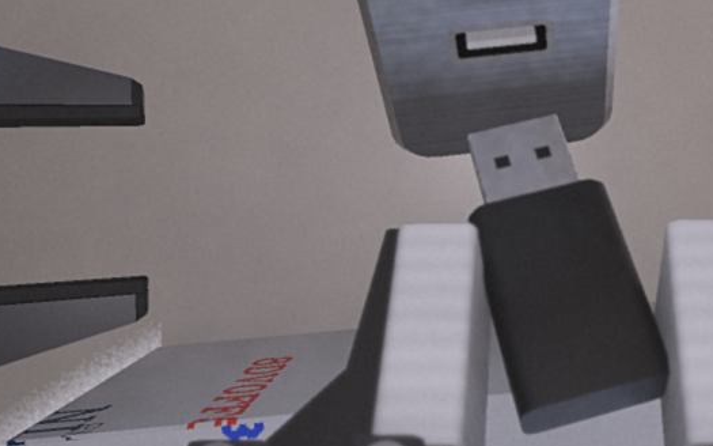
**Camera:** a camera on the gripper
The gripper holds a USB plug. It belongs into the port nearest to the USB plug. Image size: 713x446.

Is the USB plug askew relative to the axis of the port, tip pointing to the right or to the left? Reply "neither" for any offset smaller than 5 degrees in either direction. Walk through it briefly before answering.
Tip at (512, 133)
30 mm back along its center line: (577, 338)
If it were straight, that would be at (539, 342)
The difference has a component of 38.3 px to the right
At about 8.92 px/mm, that's 38.3 / 8.92 = 4.3 mm
Its tail end leans asin(4.3 / 30) = 8° that way, so its tip points to the left
Answer: left

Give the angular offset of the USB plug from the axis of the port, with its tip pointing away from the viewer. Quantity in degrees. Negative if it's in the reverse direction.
-2

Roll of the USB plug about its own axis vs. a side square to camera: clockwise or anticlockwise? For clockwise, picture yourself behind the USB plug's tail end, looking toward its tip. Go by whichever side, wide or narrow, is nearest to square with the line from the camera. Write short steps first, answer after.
Across its tip, its midline runs from (468, 143) to (556, 122)
Square to the camera, that would run from (469, 146) to (555, 119)
So it's rolled about 7° clockwise
Answer: clockwise

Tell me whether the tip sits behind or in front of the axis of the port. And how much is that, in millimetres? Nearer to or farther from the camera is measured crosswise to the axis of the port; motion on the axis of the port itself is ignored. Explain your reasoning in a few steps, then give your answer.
Tip at (512, 133), port at (501, 41)
Gap along the axis ≈ 13.6 mm
Pushed straight in, it lands at (503, 58)
Its miss has a component of 17.0 px away from the viewer
Scale that way ≈ 5.0 px/mm
Offset = 17.0 / 5.0 = 3.4 mm
Answer: 3.4 mm behind

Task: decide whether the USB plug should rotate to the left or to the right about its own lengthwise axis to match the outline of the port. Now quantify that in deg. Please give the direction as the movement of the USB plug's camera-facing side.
1 degree right
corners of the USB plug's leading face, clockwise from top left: (466, 133), (556, 112), (556, 133), (470, 153)
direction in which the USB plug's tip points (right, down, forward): [-0.27, -0.78, 0.57]
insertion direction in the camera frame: [-0.12, -0.78, 0.61]
